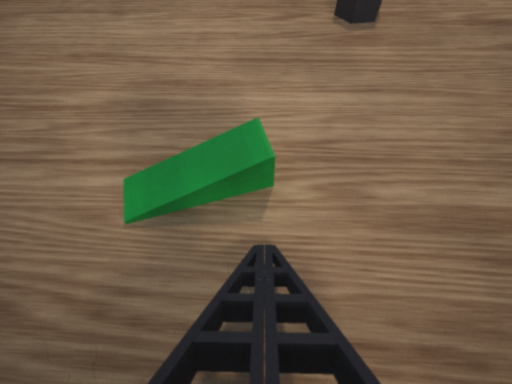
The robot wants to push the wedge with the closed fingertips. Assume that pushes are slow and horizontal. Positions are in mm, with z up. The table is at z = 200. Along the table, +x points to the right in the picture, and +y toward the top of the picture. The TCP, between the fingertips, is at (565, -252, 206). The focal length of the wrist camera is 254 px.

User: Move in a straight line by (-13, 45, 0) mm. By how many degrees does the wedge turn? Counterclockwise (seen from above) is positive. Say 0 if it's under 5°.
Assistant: 15

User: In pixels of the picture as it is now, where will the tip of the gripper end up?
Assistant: (240, 171)
